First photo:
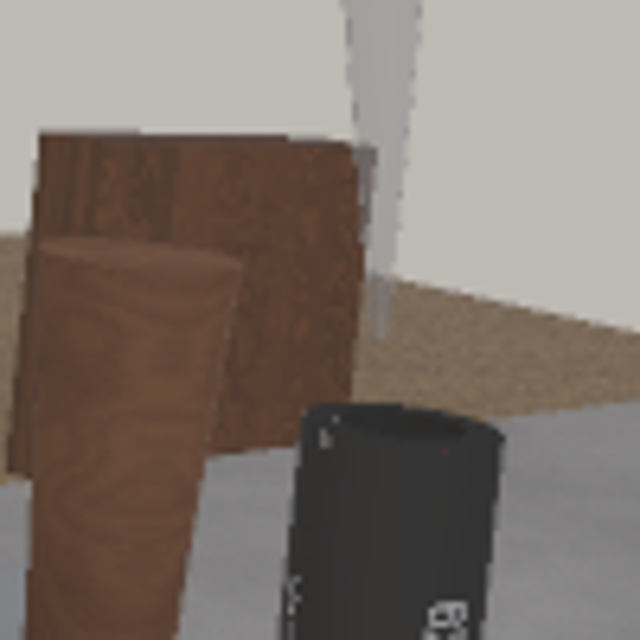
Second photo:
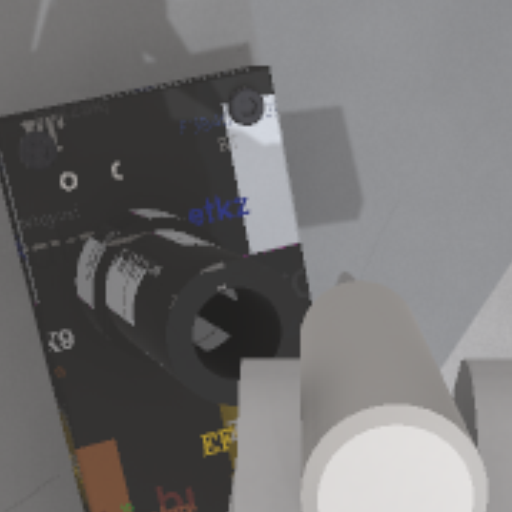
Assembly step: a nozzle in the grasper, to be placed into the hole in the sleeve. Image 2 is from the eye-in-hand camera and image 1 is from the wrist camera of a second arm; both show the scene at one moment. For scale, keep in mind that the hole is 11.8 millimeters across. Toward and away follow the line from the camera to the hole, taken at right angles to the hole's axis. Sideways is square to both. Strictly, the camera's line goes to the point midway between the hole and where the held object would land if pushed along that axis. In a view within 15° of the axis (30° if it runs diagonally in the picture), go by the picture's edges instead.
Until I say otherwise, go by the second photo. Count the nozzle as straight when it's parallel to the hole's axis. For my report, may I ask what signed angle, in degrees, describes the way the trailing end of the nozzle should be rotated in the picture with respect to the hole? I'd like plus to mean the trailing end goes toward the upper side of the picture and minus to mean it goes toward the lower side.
+9°
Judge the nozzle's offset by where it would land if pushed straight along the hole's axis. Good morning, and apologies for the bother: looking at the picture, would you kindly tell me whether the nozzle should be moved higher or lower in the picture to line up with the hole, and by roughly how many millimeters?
Lower, by 11.9 mm
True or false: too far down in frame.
False
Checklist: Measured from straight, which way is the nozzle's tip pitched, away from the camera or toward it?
The tip is pitched 17° away from the camera.
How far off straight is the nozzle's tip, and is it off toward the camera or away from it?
17°, away from the camera
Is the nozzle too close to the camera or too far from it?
Too far
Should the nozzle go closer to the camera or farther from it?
Closer
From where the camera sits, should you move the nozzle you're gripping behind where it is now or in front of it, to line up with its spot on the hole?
In front
